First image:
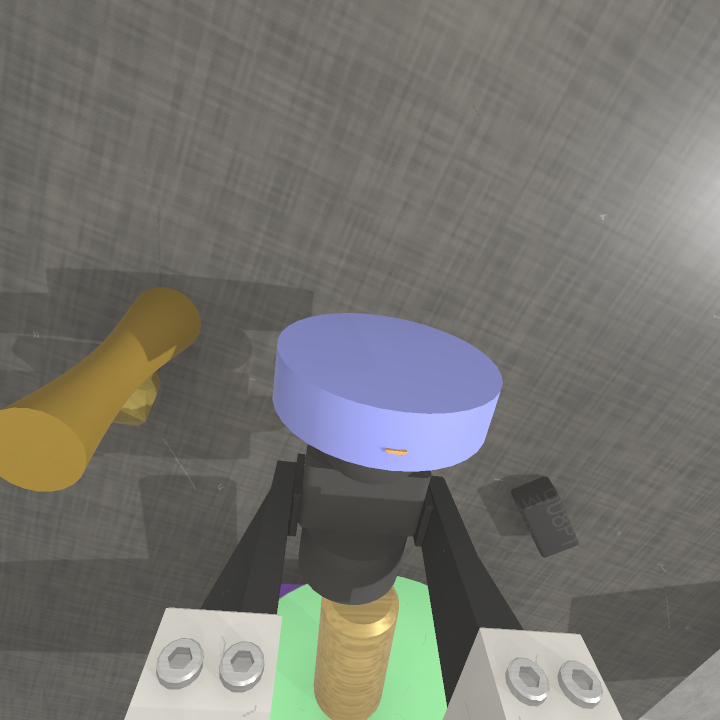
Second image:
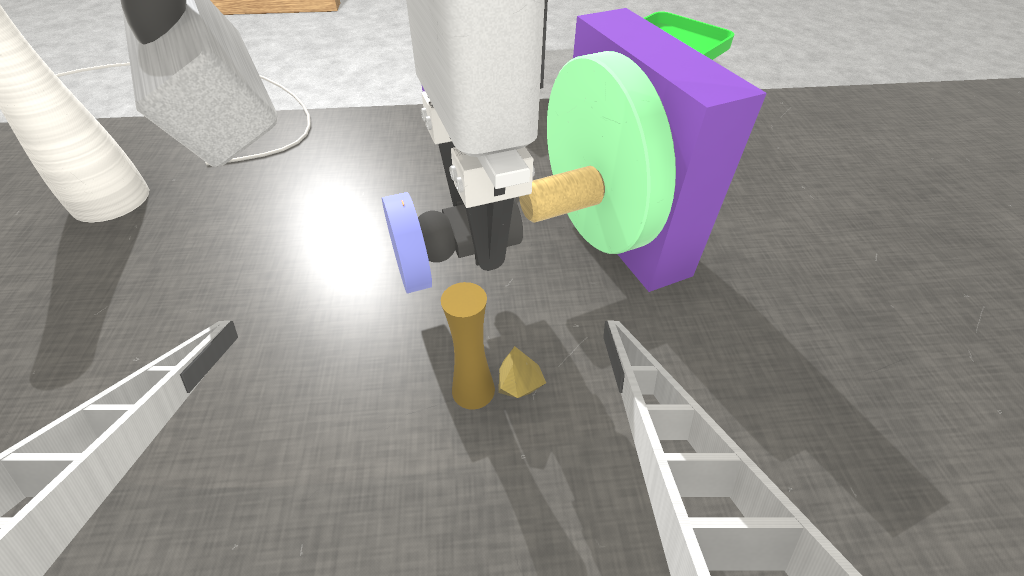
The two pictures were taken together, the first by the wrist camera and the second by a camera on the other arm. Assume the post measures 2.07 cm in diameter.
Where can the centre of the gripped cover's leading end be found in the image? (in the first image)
(348, 559)
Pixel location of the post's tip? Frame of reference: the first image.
(361, 594)
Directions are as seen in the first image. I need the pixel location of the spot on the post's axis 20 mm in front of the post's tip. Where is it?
(369, 538)
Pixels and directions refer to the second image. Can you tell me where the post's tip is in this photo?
(525, 203)
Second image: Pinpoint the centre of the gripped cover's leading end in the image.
(513, 218)
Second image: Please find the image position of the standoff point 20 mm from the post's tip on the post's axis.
(489, 213)
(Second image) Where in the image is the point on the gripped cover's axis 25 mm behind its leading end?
(466, 229)
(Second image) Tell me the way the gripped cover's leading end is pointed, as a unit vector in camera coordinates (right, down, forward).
[0.94, -0.25, 0.24]
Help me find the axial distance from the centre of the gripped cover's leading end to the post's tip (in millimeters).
8.5 mm
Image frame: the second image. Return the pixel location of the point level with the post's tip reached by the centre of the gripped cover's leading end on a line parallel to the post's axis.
(529, 214)
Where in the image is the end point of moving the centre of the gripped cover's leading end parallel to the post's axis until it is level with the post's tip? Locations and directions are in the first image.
(345, 582)
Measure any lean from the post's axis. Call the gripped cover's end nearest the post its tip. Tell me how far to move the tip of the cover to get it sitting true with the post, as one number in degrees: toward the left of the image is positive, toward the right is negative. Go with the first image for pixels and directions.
-3.3°
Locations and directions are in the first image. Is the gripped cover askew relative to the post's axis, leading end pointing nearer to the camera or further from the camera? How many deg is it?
0.0°
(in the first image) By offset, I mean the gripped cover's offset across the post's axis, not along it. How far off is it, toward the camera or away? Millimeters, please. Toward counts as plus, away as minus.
-2.9 mm
